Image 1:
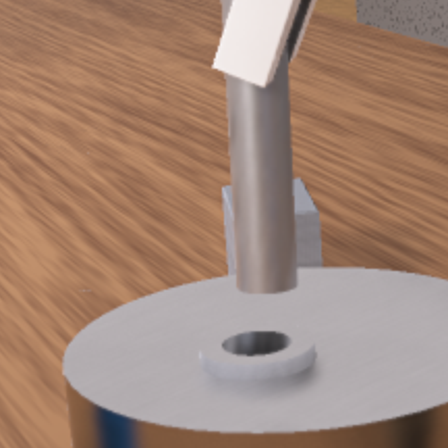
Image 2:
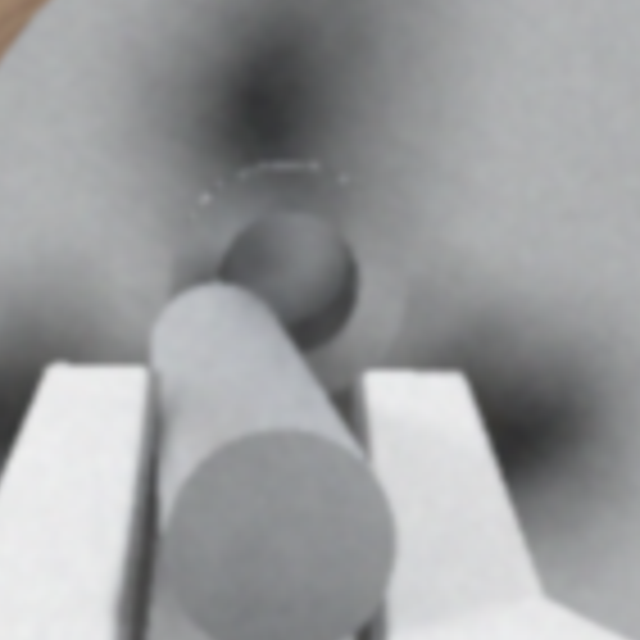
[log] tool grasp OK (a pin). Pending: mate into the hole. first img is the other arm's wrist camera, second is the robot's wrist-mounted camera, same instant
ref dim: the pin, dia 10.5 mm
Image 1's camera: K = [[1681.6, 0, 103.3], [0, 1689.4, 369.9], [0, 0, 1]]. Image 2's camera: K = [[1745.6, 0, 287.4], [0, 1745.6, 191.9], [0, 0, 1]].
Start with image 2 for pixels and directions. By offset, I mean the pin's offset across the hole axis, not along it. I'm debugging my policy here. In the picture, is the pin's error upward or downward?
Downward

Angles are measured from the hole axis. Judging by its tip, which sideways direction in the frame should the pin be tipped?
Right

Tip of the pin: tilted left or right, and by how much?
Left by 4°
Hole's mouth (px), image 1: (256, 343)
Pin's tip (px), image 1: (267, 286)
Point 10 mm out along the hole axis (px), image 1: (252, 290)
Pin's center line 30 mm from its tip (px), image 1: (258, 112)
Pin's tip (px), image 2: (216, 349)
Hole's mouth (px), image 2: (288, 283)
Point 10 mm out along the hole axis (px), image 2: (290, 295)
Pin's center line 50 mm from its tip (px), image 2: (261, 485)
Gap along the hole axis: 12.8 mm
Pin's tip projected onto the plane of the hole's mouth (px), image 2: (220, 329)
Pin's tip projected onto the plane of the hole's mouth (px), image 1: (272, 355)
